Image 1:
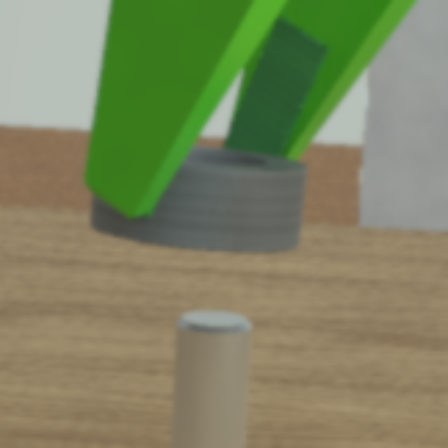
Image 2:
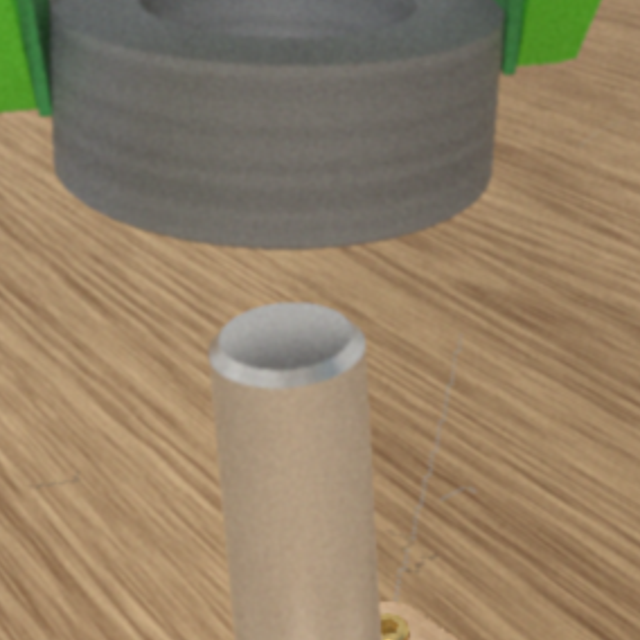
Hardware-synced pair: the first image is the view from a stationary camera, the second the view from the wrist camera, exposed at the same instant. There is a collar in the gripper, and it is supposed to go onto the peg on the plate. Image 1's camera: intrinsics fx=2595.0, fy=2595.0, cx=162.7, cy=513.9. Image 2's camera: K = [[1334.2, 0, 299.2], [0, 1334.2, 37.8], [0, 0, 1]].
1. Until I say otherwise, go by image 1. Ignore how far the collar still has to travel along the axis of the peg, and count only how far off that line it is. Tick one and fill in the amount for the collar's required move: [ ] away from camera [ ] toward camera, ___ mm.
Toward camera, 2.2 mm

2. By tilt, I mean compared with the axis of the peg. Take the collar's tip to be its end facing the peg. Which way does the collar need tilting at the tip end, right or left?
Right

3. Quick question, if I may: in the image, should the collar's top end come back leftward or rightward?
It should come back 3° leftward.

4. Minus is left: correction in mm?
3.2 mm

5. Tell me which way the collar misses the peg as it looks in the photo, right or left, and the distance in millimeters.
Left, 3.2 millimeters

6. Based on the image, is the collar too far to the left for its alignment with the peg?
Yes

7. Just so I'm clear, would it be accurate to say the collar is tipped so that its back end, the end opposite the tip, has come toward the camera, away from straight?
No

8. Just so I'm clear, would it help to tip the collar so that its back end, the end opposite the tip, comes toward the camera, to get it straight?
Yes
